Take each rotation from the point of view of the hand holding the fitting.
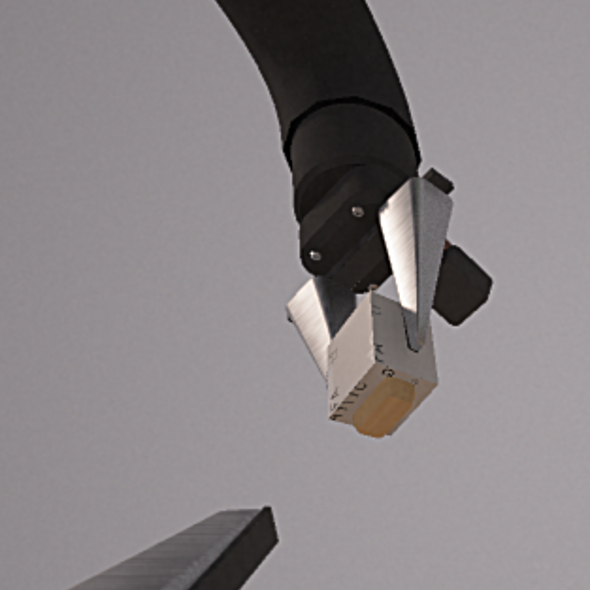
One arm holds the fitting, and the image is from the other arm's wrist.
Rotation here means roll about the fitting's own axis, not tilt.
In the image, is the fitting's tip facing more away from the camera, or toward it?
toward
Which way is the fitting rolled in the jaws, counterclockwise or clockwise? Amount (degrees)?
clockwise, 9°
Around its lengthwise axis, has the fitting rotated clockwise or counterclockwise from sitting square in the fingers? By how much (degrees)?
clockwise, 9°
